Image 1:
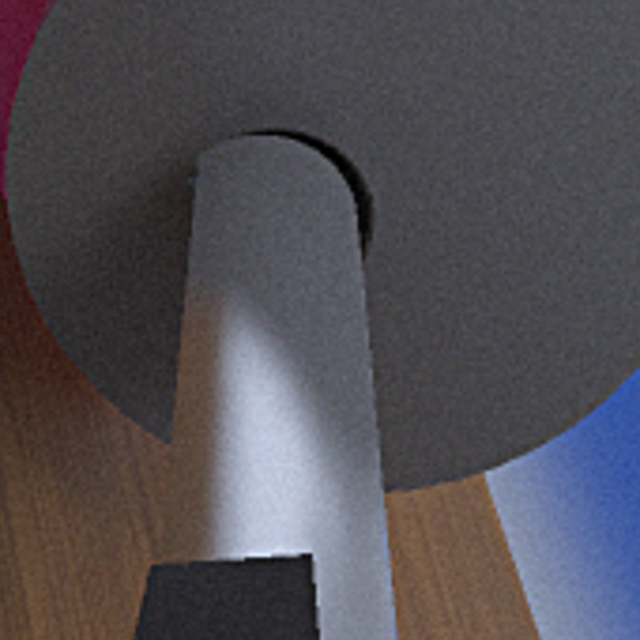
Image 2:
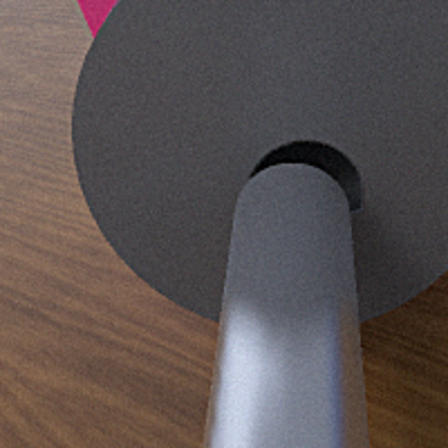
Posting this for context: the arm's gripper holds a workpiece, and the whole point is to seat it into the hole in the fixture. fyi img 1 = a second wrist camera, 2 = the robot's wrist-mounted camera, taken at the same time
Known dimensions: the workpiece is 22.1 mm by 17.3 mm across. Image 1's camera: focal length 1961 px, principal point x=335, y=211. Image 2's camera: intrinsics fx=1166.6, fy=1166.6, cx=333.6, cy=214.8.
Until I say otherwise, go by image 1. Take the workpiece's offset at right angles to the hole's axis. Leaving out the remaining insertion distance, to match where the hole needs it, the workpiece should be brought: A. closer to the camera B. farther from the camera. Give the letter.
B
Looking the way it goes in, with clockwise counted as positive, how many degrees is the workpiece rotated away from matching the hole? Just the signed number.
+21
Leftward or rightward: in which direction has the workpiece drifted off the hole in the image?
Leftward
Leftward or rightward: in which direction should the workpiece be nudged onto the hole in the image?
Rightward
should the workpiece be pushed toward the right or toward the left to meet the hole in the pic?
toward the right
